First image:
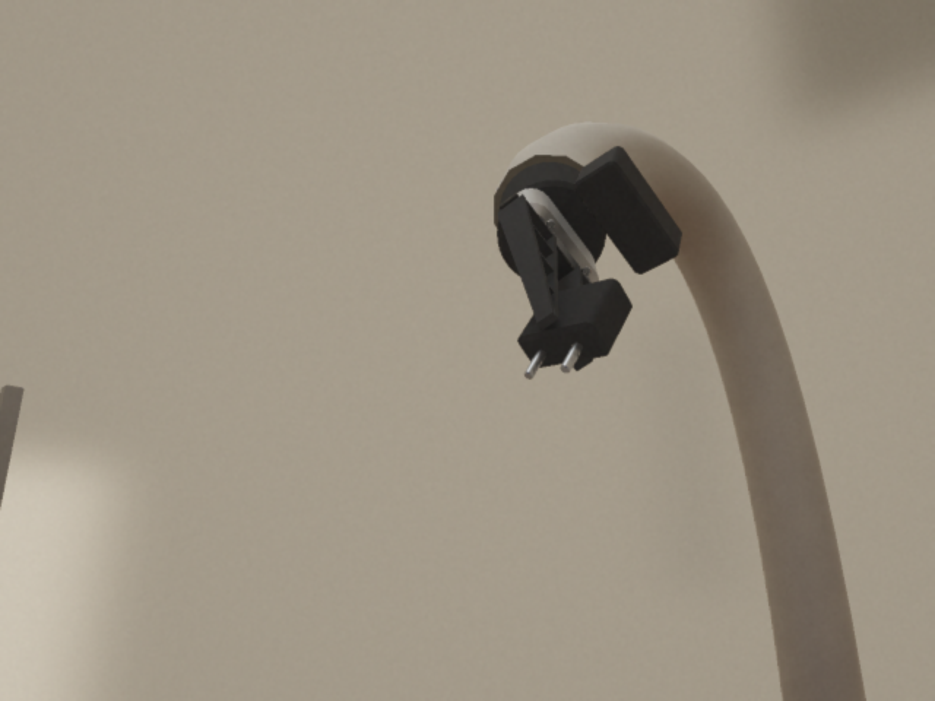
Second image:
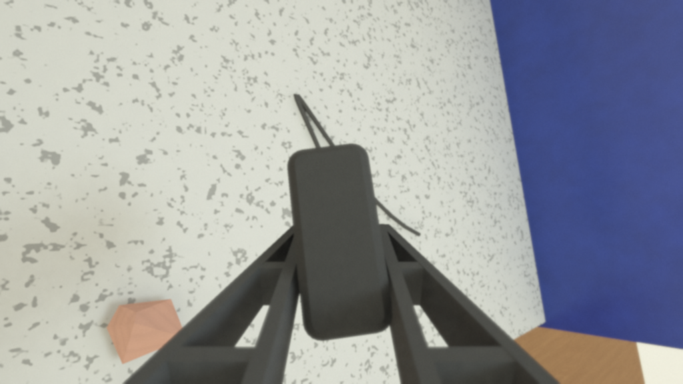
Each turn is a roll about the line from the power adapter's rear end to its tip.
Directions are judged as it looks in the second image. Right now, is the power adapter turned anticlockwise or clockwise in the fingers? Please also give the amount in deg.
Anticlockwise, 8 degrees
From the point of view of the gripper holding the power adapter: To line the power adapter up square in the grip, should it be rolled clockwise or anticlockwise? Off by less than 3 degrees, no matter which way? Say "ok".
Clockwise
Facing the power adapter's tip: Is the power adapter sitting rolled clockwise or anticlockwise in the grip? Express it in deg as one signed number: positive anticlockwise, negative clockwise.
-8
